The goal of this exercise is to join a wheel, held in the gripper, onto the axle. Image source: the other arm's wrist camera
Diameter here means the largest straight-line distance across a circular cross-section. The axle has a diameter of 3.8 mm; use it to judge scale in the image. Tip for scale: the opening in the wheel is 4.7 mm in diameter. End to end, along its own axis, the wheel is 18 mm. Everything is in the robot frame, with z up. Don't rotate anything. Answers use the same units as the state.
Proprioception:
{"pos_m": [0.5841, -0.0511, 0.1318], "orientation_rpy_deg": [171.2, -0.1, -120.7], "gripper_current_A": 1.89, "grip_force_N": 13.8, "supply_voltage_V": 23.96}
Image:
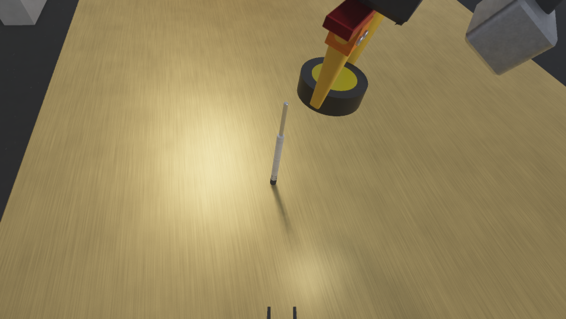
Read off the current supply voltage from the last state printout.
23.96 V

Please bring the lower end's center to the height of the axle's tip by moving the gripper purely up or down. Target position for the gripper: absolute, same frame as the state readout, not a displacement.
[0.5841, -0.0511, 0.1256]
